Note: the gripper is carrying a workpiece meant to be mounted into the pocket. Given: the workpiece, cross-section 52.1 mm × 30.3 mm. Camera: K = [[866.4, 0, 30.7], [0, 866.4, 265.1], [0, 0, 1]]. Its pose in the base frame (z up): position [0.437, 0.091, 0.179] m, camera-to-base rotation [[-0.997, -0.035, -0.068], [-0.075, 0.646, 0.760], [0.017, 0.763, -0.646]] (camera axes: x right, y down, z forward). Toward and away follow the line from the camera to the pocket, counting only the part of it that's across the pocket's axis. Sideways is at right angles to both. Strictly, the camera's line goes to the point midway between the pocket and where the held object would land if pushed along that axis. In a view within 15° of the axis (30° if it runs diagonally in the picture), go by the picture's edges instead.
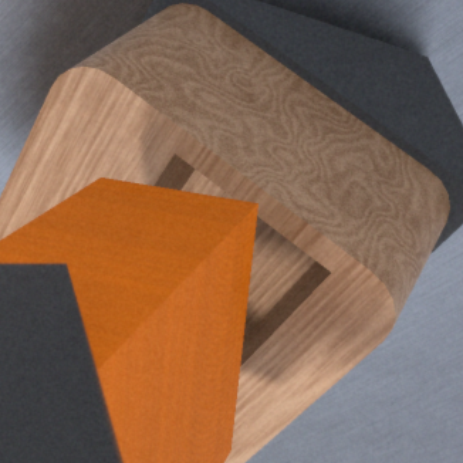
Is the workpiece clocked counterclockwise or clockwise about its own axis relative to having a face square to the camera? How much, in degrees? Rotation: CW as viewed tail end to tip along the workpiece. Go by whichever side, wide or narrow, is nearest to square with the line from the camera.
33° counterclockwise

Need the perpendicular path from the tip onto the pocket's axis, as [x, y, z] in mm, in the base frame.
[3.1, 10.3, -0.2]

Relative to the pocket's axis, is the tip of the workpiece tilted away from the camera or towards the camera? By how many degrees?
11° away

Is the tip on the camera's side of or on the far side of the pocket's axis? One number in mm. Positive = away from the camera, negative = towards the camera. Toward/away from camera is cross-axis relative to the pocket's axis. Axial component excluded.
-10.8

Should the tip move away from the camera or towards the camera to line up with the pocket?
away

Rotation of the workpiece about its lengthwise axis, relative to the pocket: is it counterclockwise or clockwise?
counterclockwise

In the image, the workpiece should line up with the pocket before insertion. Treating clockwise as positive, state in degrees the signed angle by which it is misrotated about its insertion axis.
-30°

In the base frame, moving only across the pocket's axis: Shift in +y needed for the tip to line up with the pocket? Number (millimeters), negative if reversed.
10.3

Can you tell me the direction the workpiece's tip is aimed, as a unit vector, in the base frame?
[-0.53, 0.34, -0.77]
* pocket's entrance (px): (180, 301)
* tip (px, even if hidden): (169, 315)
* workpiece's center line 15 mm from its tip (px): (139, 347)
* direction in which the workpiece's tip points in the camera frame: [0.49, -0.35, 0.80]
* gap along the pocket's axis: 17.2 mm
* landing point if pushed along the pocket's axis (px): (205, 272)
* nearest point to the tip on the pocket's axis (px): (144, 344)
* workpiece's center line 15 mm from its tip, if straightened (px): (132, 358)
